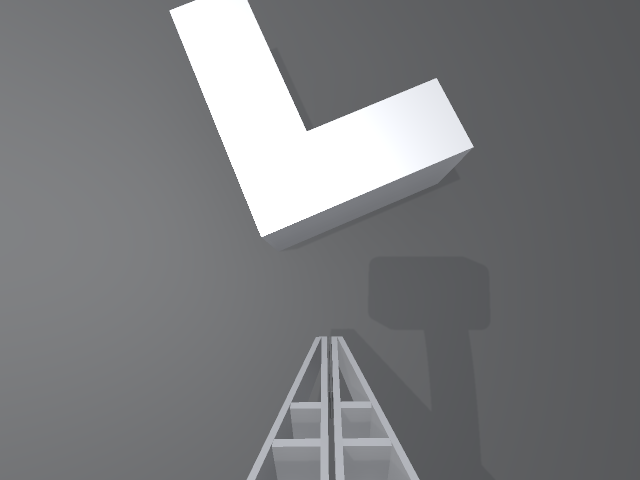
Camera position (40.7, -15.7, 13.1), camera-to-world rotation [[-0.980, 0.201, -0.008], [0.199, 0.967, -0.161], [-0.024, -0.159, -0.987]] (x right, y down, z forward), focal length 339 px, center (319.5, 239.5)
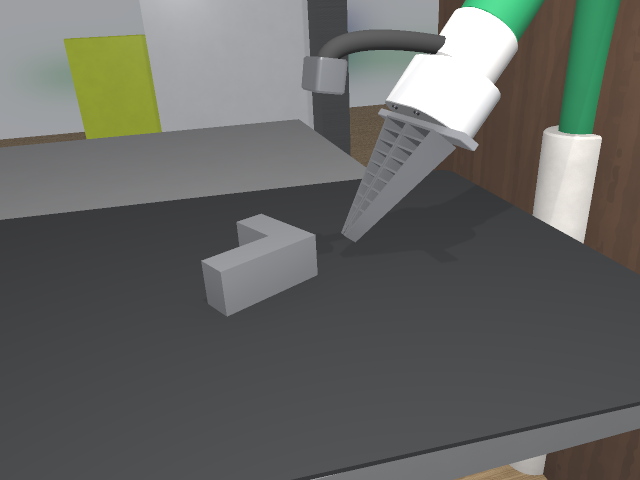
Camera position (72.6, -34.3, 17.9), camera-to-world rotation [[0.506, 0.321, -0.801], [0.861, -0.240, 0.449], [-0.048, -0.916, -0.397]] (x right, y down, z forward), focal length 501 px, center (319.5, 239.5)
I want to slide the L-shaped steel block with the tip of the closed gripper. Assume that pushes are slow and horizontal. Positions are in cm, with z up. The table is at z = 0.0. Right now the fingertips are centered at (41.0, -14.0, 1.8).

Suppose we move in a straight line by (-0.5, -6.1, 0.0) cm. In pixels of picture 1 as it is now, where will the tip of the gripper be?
(308, 170)

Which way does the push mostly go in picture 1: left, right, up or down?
up

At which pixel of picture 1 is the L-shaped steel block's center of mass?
(301, 139)

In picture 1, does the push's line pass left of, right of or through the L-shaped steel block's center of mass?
Through it

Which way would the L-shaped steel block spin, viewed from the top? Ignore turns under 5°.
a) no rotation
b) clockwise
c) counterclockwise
a

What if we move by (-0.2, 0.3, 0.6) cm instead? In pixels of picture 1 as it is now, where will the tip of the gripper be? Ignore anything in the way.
(337, 360)

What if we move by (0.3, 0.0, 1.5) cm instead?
(318, 360)

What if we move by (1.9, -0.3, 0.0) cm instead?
(271, 352)

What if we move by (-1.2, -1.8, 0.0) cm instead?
(355, 287)
